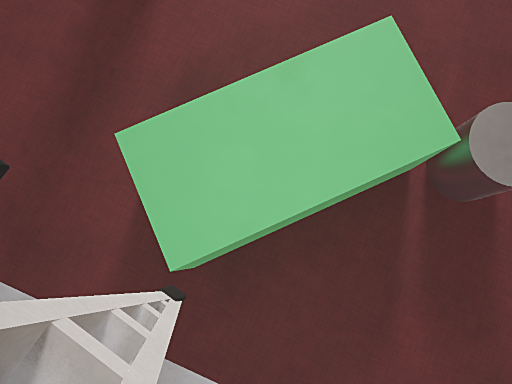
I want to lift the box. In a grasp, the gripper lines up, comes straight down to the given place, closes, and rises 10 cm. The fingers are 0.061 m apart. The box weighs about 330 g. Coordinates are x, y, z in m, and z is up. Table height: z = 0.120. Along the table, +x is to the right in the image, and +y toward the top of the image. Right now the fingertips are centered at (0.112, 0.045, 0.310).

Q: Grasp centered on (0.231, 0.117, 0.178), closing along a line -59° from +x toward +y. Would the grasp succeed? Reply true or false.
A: false
